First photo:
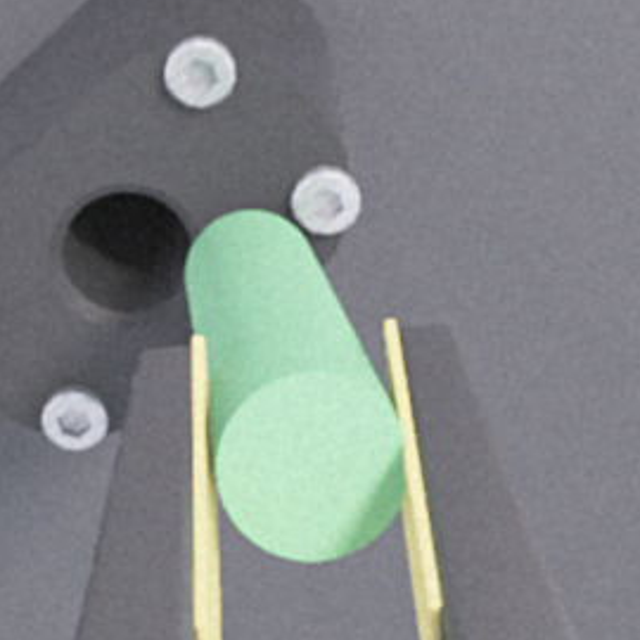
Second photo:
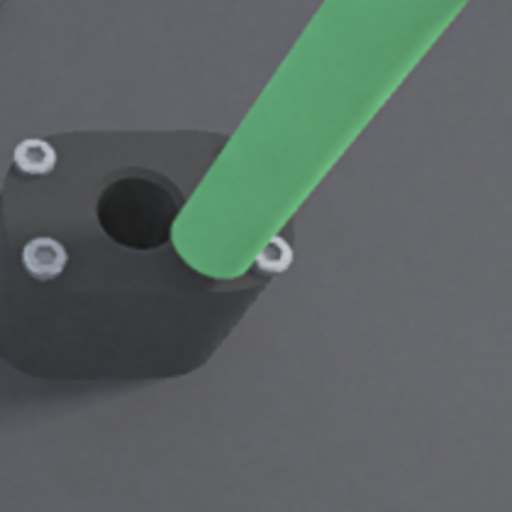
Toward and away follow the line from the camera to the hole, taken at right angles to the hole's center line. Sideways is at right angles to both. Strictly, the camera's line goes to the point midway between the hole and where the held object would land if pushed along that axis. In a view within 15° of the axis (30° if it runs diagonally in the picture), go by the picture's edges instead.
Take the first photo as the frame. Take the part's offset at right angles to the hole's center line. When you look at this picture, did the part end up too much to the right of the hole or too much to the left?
right
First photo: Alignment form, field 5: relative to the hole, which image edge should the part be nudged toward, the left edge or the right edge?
Left edge
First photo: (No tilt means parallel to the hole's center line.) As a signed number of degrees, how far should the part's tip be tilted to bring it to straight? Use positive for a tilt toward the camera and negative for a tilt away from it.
+14°
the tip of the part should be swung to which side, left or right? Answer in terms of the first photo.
right
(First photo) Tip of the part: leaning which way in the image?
Left
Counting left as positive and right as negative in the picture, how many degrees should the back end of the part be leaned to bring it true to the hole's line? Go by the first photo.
2°
